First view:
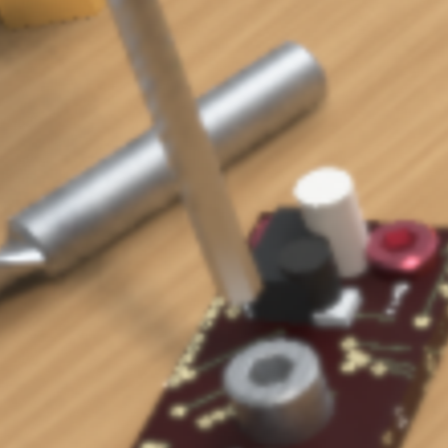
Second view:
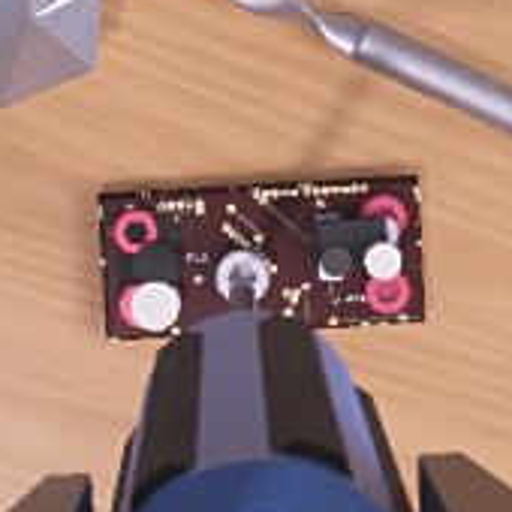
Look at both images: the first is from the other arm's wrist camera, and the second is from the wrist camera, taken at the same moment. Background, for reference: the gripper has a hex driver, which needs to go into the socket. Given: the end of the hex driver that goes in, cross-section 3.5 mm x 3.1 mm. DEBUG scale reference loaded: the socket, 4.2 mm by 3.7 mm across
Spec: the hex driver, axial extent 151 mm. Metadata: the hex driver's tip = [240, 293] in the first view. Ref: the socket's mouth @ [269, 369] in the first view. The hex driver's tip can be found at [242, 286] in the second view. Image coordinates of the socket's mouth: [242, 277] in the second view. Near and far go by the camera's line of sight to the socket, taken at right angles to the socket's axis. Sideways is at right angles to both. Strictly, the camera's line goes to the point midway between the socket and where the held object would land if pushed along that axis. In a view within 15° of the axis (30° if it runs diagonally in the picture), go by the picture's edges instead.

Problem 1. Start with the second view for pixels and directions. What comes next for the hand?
It's lined up and straight, so slide it straight in.
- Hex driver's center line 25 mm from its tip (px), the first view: [145, 35]
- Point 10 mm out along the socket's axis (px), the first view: [235, 279]
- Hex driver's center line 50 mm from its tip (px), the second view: [246, 351]
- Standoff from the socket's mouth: 8.6 mm
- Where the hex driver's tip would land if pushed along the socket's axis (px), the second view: [241, 278]
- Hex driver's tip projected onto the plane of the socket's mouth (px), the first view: [269, 370]
